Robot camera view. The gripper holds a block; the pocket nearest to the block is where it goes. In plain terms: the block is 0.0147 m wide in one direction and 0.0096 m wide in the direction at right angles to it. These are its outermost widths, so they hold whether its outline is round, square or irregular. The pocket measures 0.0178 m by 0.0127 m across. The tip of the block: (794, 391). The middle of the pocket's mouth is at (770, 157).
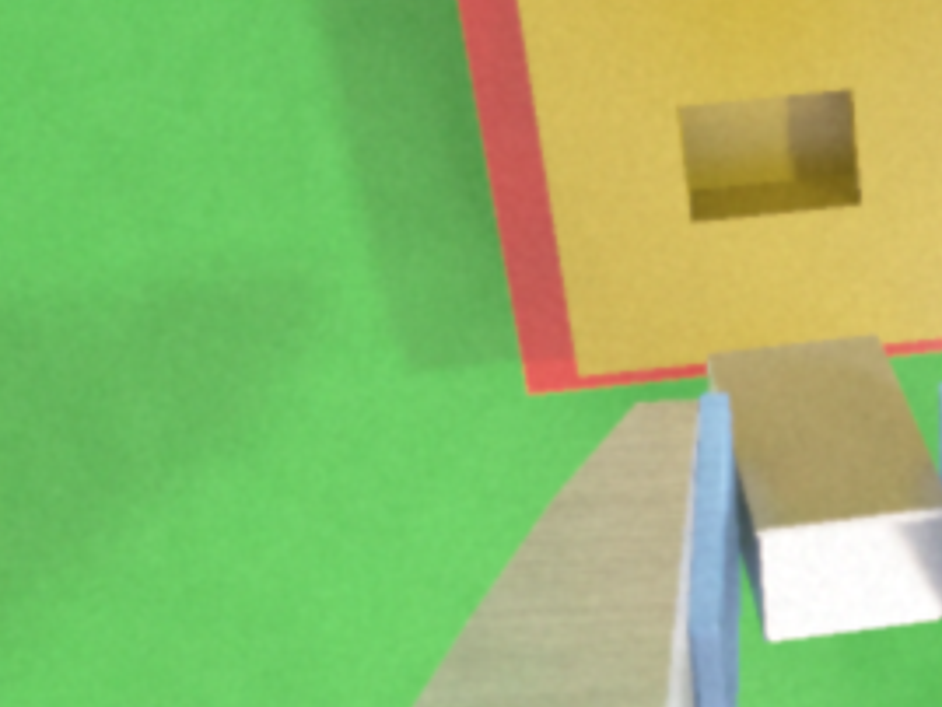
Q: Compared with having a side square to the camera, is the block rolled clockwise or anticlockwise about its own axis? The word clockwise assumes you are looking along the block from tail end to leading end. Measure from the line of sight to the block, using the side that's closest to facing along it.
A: Clockwise
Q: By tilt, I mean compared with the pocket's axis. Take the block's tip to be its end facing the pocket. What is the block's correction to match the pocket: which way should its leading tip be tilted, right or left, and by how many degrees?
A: Right, 6 degrees
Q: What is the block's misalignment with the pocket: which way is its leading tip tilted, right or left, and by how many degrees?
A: Left, 6 degrees
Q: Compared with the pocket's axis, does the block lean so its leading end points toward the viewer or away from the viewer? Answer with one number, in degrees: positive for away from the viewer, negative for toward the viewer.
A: 0
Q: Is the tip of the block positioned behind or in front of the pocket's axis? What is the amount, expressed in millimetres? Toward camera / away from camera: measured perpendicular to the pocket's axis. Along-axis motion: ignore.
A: Behind, 4.0 mm
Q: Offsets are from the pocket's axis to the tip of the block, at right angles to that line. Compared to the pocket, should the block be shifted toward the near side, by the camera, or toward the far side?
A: Toward the near side, 4.0 mm.
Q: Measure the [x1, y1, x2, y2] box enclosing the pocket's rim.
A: [676, 88, 861, 223]
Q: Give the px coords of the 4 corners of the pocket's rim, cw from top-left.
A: (676, 106), (852, 88), (861, 205), (691, 223)
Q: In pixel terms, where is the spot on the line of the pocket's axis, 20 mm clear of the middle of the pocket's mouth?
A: (780, 237)
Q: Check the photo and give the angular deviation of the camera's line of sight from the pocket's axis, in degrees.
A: 22°
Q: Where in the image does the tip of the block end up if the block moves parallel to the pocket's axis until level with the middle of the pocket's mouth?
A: (770, 193)
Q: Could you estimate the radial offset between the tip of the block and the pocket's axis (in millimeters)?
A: 4.0 mm
